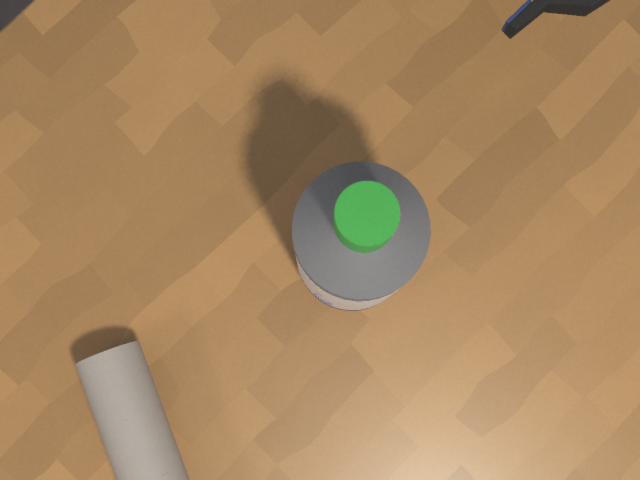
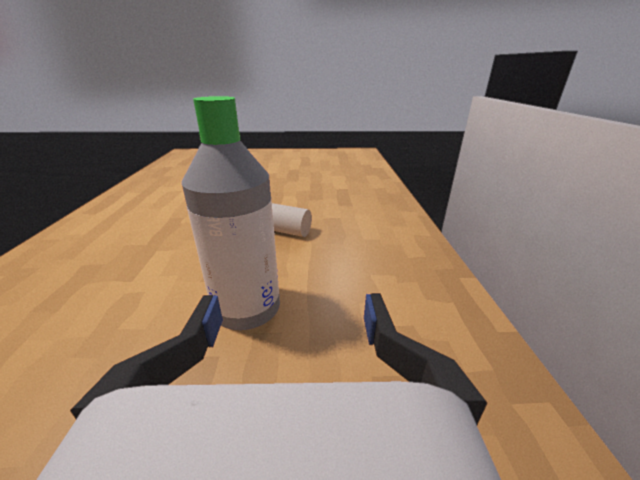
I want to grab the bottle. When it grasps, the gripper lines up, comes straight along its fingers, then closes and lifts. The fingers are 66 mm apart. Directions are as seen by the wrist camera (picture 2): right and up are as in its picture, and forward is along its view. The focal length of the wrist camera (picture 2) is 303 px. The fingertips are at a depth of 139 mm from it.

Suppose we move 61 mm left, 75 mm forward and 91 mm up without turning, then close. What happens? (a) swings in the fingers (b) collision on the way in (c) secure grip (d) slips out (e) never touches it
d

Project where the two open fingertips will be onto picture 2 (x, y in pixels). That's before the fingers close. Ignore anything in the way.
[168, 154] and [262, 154]

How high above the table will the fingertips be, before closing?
156 mm

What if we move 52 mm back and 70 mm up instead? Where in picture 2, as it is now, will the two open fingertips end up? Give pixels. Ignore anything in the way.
[162, 104] and [390, 104]

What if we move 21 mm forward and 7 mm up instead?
[234, 285] and [359, 283]

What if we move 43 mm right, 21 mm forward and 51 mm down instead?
[316, 395] and [440, 393]

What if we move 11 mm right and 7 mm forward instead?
[248, 304] and [385, 302]

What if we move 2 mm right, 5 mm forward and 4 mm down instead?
[229, 313] and [368, 312]

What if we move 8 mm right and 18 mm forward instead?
[248, 299] and [375, 298]

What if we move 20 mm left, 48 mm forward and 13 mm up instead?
[213, 269] and [320, 268]

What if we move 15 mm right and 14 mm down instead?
[253, 338] and [396, 336]
